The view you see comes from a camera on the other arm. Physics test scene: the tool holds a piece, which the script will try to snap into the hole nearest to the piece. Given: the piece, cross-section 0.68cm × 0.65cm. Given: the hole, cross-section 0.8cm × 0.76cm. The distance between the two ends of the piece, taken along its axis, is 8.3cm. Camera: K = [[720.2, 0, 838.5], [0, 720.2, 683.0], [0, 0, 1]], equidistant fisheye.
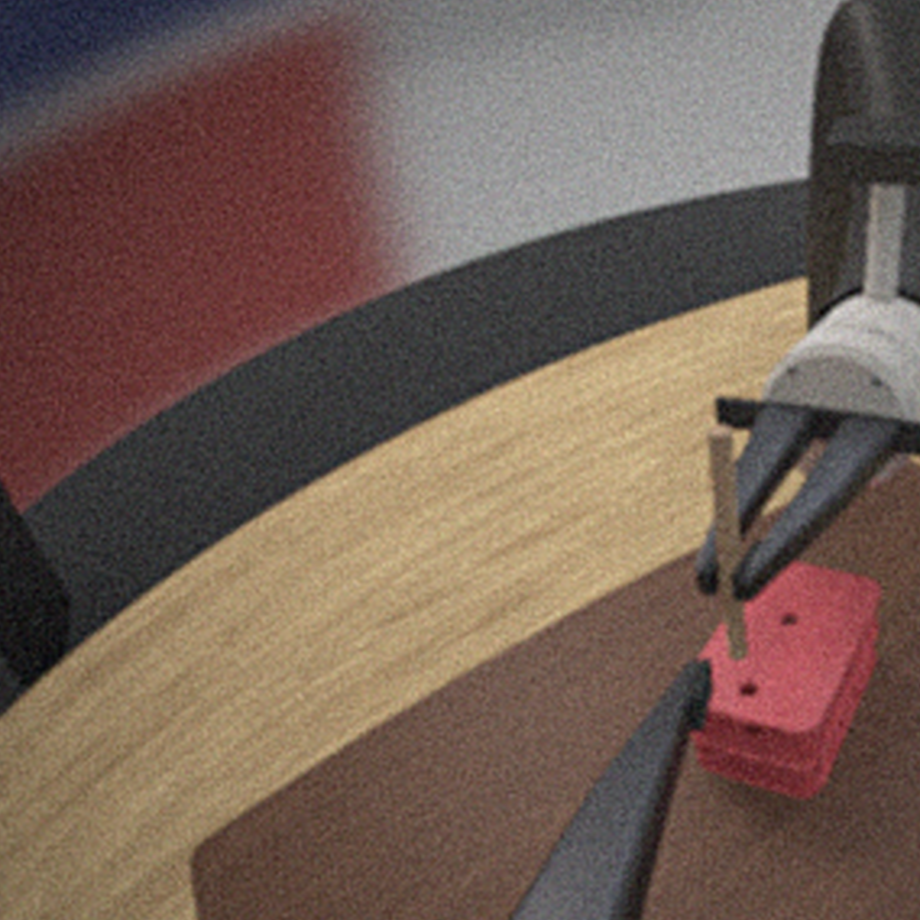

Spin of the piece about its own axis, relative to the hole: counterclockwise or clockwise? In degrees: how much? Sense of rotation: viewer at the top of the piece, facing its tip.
Hard to tell from this view: somewhere between 38° clockwise and 15° counterclockwise. I'd look again from closer, or from another side.
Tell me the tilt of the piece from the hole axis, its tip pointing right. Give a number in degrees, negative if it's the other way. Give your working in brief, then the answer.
Tip at (737, 656)
50 mm back along its center line: (726, 533)
If it were straight, that would be at (721, 532)
The difference has a component of 4.6 px right
At about 3.53 px/mm, that's 4.6 / 3.53 = 1.3 mm
Its top leans asin(1.3 / 50) = 1° that way, so its tip points left
Final answer: -1
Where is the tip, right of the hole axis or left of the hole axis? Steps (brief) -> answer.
Tip at (737, 656), hole at (748, 689)
Gap along the axis ≈ 20.6 mm
Pushed straight in, it lands at (743, 697)
Its miss has a component of 5.9 px left
Scale that way ≈ 2.83 px/mm
Offset = 5.9 / 2.83 = 2.1 mm
Final answer: left
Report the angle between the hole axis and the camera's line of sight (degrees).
42°
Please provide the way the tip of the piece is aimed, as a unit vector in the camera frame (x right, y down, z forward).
[-0.03, 0.66, 0.75]
